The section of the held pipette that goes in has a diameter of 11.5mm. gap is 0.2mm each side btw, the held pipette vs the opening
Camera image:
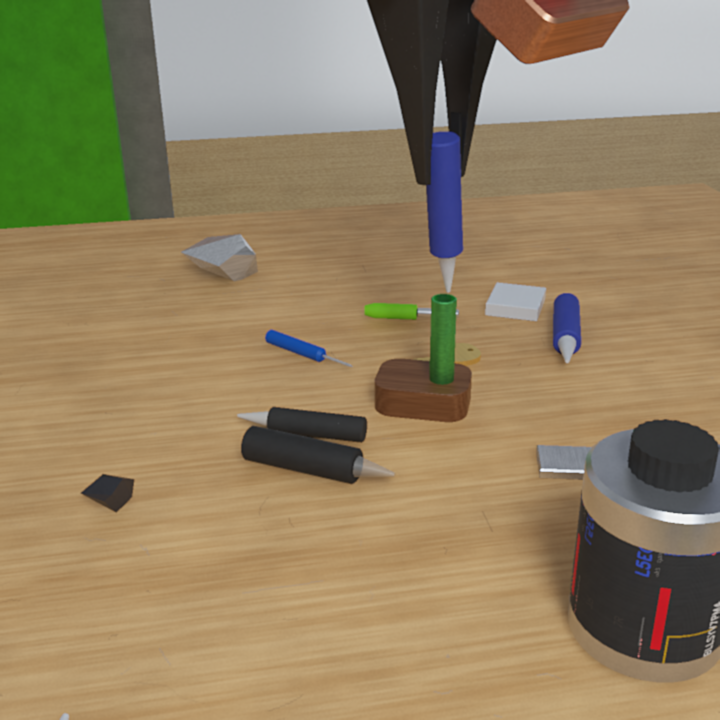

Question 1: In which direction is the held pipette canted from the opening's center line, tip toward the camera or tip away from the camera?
Away
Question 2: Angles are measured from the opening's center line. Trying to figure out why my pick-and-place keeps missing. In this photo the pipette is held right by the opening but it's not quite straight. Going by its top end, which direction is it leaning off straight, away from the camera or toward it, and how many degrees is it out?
Toward the camera, 9°
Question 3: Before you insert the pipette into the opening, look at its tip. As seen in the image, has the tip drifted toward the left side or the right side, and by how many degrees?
The right side, 4 degrees
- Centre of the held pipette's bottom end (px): (448, 291)
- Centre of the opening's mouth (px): (444, 298)
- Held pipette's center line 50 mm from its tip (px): (444, 210)
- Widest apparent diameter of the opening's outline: 21 px
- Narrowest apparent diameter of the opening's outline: 8 px
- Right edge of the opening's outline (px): (454, 298)
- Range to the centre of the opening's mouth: 50.5 cm
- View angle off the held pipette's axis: 58°
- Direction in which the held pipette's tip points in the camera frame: [0.09, 0.81, 0.57]
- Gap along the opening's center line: 0.003 m
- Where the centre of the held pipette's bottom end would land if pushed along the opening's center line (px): (448, 296)
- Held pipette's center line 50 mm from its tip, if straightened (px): (451, 204)
